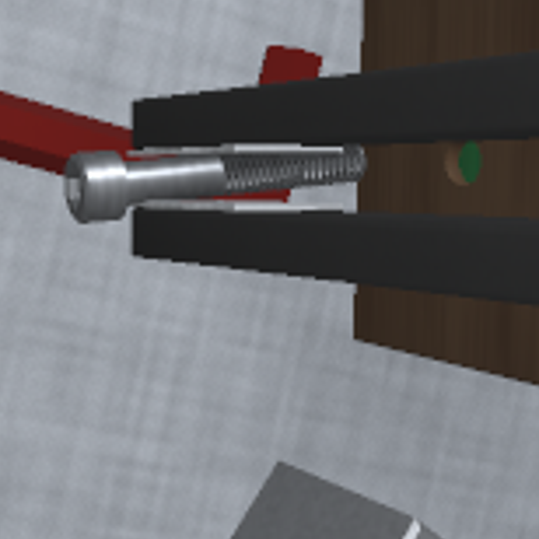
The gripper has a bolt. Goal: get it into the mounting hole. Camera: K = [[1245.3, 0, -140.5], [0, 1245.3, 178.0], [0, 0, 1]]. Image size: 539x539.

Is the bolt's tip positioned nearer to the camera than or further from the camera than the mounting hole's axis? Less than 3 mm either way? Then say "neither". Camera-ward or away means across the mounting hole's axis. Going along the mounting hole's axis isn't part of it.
neither
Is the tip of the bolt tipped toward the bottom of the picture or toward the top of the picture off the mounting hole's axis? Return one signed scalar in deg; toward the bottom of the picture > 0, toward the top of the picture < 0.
-6
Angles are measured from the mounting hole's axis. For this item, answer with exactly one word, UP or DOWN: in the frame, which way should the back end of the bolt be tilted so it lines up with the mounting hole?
UP
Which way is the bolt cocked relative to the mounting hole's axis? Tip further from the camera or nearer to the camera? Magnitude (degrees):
nearer, 9 degrees
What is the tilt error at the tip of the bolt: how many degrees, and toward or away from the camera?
9° toward the camera
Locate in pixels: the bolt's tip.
(354, 160)
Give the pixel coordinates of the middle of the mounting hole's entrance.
(462, 161)
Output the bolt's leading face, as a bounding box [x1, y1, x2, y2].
[343, 139, 366, 181]
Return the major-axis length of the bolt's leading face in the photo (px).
42 px
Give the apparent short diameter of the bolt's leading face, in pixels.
23 px
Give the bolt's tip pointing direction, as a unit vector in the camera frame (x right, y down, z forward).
[0.99, -0.10, 0.14]
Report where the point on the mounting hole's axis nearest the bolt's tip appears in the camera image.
(358, 161)
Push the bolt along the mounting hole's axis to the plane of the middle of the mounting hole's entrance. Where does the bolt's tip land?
(458, 161)
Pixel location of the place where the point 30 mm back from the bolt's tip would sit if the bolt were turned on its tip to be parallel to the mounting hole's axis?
(115, 159)
